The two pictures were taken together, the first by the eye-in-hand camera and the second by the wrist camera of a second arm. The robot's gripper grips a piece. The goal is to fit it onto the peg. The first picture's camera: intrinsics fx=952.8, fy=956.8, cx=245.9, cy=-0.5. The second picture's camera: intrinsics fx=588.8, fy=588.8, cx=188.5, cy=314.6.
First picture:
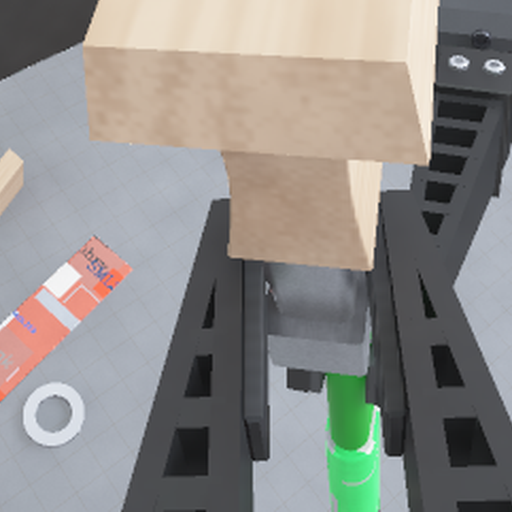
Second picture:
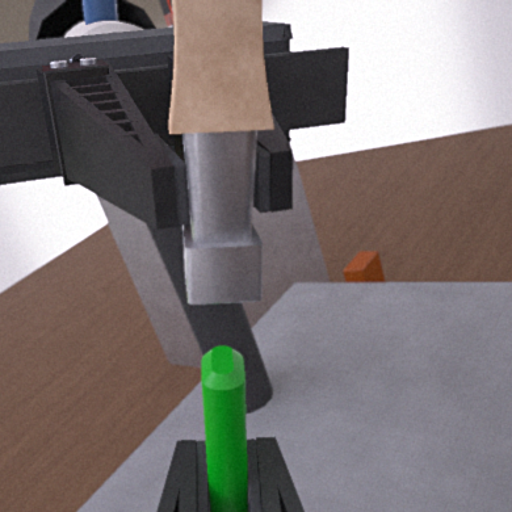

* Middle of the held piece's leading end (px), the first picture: [326, 305]
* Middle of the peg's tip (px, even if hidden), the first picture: [346, 262]
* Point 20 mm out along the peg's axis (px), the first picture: [343, 187]
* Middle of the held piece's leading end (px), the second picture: [220, 284]
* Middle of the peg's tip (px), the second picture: [222, 359]
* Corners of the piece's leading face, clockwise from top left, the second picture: [184, 270], [248, 267], [263, 301], [188, 305]
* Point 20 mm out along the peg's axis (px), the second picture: [217, 256]
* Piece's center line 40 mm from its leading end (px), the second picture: [216, 58]
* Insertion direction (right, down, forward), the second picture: [0.07, 0.88, 0.47]
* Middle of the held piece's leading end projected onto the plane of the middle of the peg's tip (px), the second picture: [222, 325]
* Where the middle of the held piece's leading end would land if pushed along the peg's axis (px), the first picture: [328, 335]
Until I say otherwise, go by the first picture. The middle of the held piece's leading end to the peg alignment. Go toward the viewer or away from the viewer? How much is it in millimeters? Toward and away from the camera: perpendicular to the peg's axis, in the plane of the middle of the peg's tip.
Away, 12.3 mm
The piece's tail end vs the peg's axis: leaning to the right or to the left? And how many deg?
Left, 2°
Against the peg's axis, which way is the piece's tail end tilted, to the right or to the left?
Left
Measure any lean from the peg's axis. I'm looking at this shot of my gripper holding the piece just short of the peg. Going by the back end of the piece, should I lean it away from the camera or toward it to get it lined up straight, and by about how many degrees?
Away from the camera, 4°
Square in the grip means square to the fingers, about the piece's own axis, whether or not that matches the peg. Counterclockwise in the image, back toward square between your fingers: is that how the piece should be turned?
Yes
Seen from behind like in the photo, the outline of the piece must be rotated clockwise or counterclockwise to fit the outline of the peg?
clockwise
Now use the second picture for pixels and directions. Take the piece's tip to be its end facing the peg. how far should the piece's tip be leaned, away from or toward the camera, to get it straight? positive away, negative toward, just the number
+4°
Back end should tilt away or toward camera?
toward
